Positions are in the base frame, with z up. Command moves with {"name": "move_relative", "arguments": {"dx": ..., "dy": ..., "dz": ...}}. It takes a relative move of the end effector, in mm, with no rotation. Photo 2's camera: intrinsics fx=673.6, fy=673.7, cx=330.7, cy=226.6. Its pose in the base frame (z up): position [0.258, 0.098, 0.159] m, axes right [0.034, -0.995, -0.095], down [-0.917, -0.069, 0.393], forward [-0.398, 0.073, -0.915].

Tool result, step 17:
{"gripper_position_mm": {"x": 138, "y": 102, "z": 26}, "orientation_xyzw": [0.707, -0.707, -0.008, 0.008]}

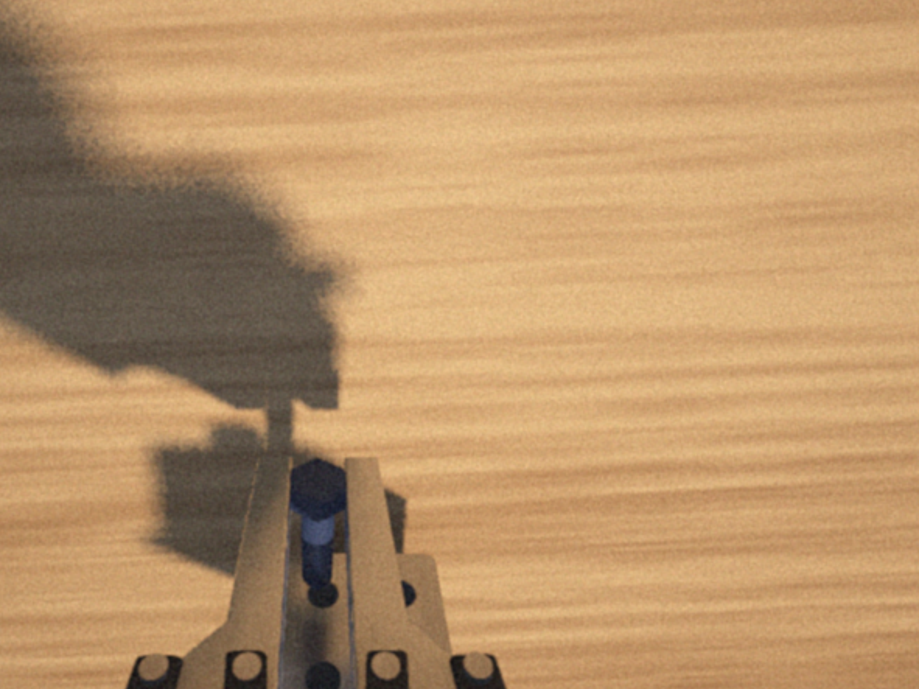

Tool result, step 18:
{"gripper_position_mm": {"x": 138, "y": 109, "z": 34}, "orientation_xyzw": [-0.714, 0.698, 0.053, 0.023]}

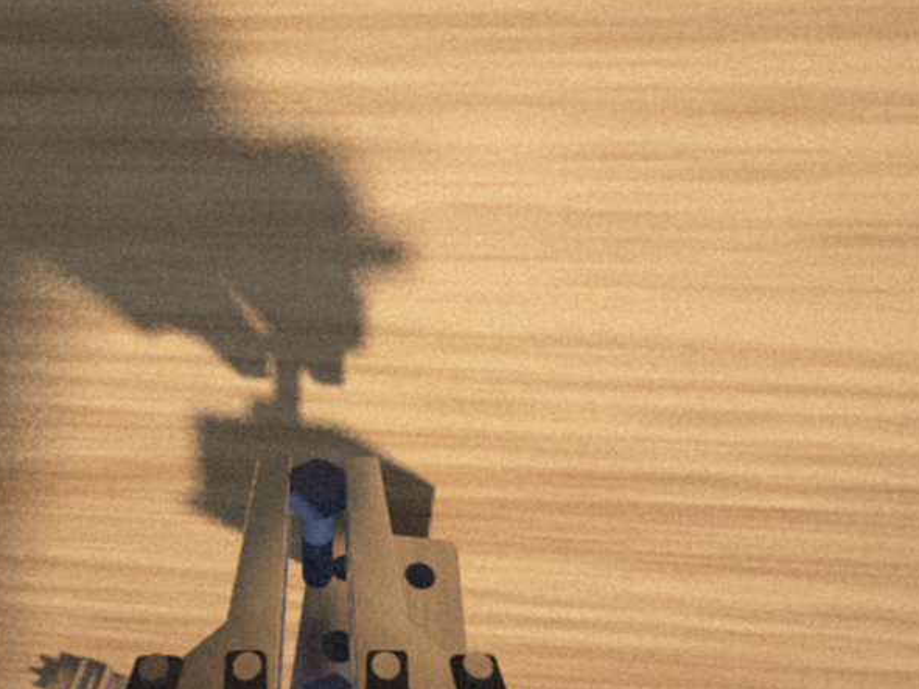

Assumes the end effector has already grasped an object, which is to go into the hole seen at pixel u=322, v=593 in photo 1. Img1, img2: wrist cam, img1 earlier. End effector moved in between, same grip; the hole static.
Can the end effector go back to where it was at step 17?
{"name": "move_relative", "arguments": {"dx": 0, "dy": -7, "dz": -8}}
